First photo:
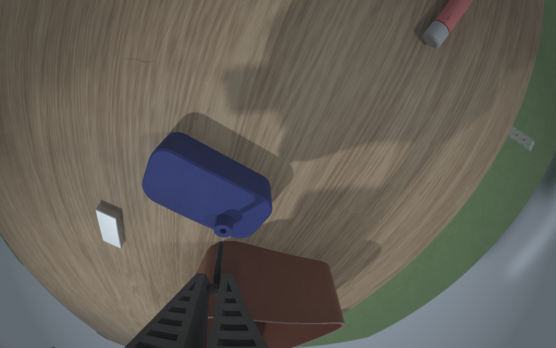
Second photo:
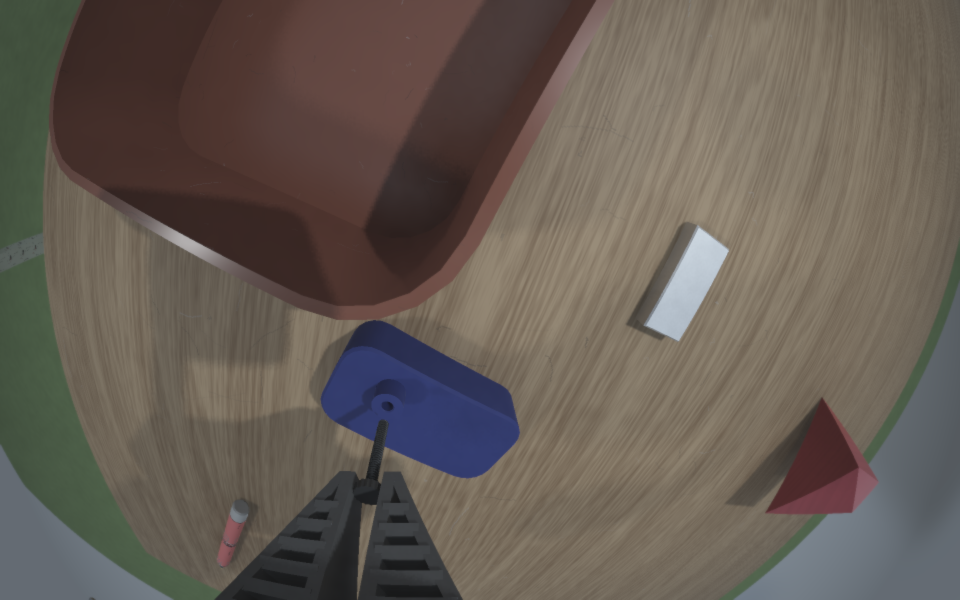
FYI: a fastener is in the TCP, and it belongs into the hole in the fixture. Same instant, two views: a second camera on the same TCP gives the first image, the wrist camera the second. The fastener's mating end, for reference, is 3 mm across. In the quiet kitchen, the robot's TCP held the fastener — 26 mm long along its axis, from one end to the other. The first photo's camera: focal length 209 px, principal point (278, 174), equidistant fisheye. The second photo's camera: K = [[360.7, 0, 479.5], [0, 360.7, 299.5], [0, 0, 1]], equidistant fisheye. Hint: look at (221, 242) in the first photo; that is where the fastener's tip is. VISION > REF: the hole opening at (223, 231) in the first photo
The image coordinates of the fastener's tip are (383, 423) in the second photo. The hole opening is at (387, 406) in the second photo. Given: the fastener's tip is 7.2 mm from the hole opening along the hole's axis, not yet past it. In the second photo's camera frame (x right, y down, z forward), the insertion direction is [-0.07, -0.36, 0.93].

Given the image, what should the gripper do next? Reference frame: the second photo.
It's lined up and straight, so push it straight in.
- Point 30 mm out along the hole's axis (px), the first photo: (216, 285)
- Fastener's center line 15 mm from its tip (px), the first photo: (217, 269)
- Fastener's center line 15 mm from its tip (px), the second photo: (375, 462)
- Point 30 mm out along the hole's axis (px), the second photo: (370, 485)
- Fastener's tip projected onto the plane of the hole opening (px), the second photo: (387, 407)
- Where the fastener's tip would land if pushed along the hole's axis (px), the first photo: (222, 231)
